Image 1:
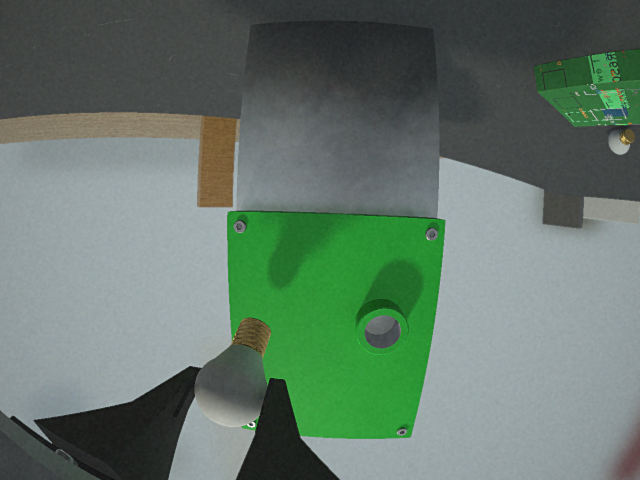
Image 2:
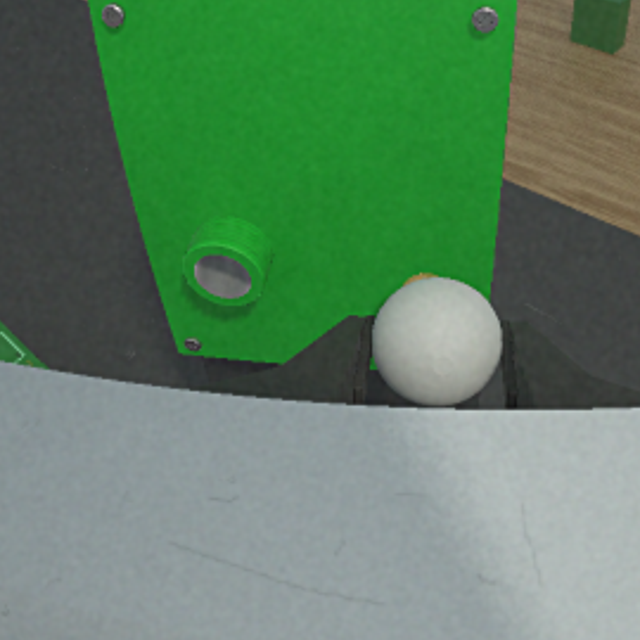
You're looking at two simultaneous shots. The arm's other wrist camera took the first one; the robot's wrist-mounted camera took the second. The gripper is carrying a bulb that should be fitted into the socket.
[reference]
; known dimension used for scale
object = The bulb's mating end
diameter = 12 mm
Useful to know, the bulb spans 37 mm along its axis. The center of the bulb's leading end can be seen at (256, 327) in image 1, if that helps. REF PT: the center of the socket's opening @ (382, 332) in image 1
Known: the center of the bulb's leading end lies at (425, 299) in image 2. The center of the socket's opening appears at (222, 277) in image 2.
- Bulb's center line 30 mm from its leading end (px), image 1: (227, 402)
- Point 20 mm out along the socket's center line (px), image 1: (391, 360)
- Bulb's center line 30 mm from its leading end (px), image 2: (438, 350)
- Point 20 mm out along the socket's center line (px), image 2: (198, 344)
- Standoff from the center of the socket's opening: 2.8 mm
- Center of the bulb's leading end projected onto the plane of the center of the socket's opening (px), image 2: (426, 290)
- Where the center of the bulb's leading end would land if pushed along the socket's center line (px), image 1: (258, 324)
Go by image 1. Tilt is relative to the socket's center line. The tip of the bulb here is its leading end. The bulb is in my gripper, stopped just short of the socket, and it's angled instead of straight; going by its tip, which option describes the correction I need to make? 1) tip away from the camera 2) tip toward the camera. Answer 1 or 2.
1
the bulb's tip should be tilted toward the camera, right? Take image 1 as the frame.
no
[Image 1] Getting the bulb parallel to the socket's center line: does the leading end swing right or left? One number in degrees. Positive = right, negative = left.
-2
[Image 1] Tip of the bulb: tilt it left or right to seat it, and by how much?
Left by 2°
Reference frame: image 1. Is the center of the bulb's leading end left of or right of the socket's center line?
Left
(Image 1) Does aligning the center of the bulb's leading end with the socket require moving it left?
No
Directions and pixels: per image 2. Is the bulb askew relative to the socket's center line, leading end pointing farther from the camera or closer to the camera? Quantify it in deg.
Farther, 29°
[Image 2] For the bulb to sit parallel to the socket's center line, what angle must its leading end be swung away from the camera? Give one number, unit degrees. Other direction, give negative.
-29
